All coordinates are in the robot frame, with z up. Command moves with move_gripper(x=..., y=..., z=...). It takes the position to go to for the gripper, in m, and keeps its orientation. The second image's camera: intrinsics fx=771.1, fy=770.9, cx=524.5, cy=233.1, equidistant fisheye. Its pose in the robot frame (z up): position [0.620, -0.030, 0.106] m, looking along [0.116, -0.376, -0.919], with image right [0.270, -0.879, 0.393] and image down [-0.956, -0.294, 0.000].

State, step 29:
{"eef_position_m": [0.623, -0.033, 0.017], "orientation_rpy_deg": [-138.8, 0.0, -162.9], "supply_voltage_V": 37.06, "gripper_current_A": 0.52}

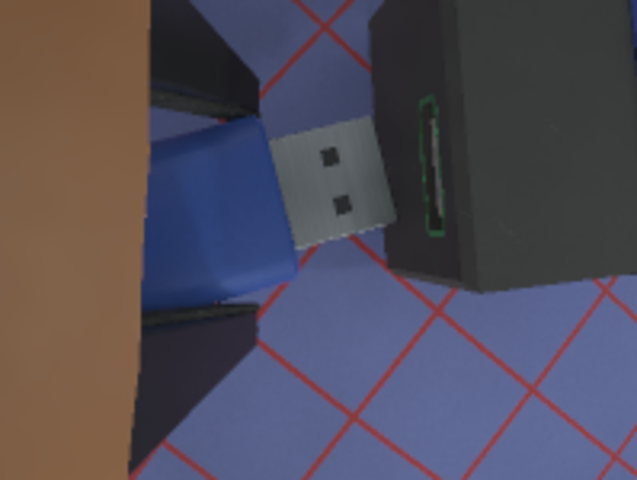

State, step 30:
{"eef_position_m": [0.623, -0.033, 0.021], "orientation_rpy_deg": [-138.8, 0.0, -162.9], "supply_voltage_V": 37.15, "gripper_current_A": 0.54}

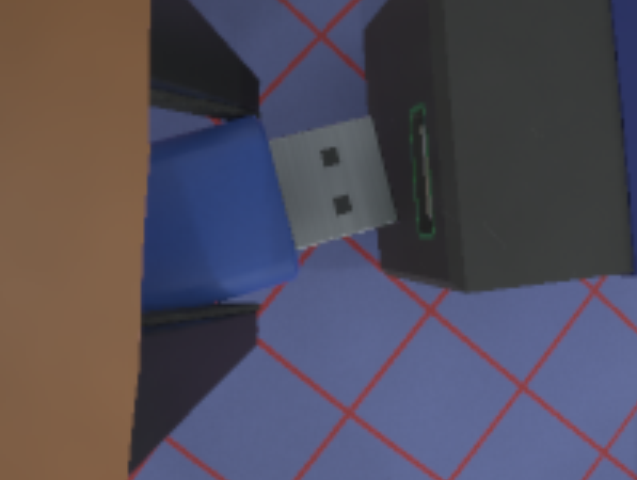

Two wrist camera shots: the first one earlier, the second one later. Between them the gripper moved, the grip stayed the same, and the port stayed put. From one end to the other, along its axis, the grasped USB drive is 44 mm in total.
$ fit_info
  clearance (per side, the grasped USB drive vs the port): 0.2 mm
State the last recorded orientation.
[-138.8, 0.0, -162.9]
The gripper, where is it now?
[0.623, -0.033, 0.021]
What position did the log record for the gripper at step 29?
[0.623, -0.033, 0.017]
